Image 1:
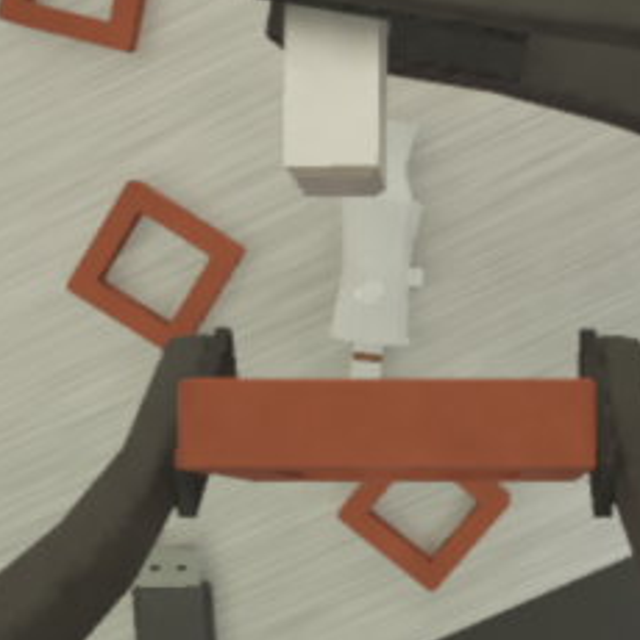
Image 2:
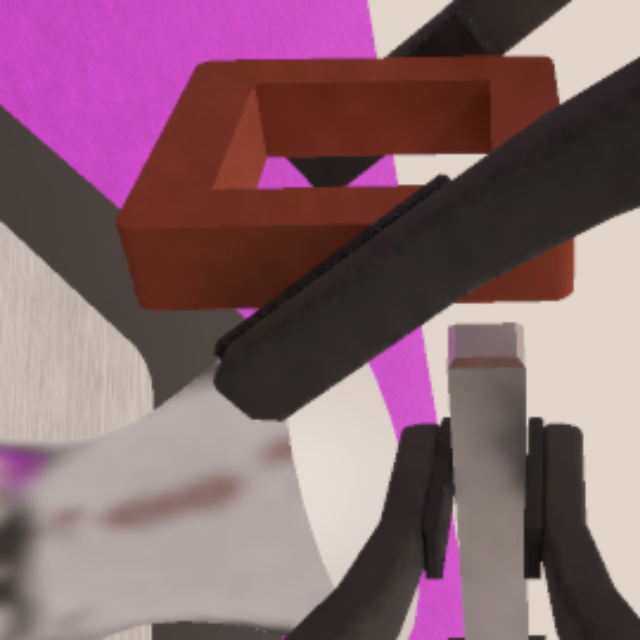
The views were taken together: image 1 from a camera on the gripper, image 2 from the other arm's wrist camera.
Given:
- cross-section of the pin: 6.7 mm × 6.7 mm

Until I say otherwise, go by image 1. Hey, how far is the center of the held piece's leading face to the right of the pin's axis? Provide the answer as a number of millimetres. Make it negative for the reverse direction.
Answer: 5.1
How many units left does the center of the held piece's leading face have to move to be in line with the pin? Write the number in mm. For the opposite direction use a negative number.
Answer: 5.1
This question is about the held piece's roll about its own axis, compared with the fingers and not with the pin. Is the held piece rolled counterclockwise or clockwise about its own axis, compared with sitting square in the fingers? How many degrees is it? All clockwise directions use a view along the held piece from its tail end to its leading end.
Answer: counterclockwise, 1 degree
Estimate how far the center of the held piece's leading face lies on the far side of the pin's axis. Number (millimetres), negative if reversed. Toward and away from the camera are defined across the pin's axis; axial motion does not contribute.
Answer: 7.6
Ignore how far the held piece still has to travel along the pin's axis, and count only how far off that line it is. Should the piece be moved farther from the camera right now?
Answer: No
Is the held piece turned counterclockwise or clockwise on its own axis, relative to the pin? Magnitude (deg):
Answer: 0 degrees
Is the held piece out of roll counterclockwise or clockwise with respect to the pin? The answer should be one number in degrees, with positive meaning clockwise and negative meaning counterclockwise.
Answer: 0
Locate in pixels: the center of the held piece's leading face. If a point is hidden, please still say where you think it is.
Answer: [402, 398]
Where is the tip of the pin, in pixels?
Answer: [336, 187]
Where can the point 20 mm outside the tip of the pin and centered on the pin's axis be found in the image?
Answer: [333, 457]
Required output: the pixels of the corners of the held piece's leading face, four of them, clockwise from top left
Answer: [173, 378], [597, 377], [575, 413], [255, 414]
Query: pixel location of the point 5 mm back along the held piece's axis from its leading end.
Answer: [401, 461]
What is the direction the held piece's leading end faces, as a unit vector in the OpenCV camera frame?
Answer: [0.00, -1.00, 0.08]
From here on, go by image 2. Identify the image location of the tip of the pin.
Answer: [485, 339]
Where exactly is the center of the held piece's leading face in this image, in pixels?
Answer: [372, 207]
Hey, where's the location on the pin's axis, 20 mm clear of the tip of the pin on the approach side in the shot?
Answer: [477, 117]
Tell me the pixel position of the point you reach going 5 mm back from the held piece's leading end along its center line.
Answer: [365, 144]
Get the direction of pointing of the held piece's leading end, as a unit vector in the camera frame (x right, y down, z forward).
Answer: [0.00, 0.76, 0.64]
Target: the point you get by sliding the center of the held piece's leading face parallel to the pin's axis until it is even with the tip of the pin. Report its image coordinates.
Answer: [389, 370]
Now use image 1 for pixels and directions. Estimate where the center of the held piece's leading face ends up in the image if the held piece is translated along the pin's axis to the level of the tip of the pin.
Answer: [403, 214]
